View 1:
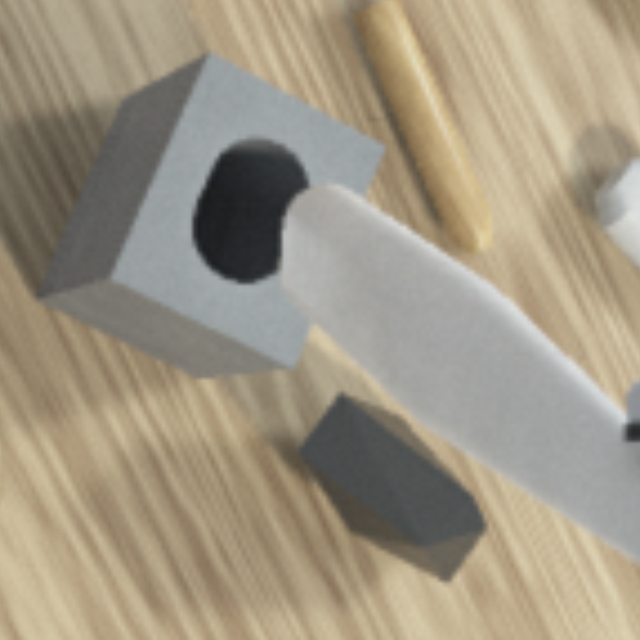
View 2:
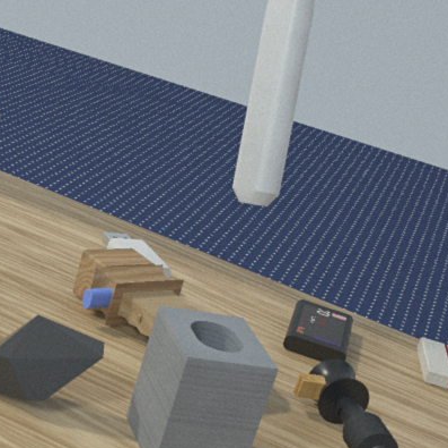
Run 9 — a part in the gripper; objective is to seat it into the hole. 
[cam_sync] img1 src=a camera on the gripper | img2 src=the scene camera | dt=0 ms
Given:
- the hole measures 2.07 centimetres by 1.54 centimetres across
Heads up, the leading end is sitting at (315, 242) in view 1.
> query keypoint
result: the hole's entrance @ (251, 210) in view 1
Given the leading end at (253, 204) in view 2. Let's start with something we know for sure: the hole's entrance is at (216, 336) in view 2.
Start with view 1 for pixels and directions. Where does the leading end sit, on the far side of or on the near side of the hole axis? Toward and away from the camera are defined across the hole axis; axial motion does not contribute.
Near side
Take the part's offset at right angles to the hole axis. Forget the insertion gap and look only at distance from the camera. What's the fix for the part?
Move it away from the camera.
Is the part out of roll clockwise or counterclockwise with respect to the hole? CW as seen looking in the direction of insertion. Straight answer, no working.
Counterclockwise
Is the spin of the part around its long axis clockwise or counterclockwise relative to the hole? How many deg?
24° counterclockwise
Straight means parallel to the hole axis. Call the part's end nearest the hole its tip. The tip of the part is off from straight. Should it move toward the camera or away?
toward
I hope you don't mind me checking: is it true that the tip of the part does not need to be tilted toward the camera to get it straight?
No
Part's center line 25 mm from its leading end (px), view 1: (369, 285)
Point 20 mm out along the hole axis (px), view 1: (304, 193)
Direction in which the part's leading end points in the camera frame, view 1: [-0.39, -0.27, 0.88]
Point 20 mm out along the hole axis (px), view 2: (235, 278)
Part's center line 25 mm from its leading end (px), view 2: (268, 122)
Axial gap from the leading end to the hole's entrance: 40.7 mm
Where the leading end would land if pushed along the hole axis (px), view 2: (215, 322)
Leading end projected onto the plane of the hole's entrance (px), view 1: (205, 269)
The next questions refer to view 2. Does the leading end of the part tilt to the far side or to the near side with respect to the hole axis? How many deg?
16° to the near side
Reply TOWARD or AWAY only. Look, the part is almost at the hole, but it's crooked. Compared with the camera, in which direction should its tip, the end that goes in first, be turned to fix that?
AWAY
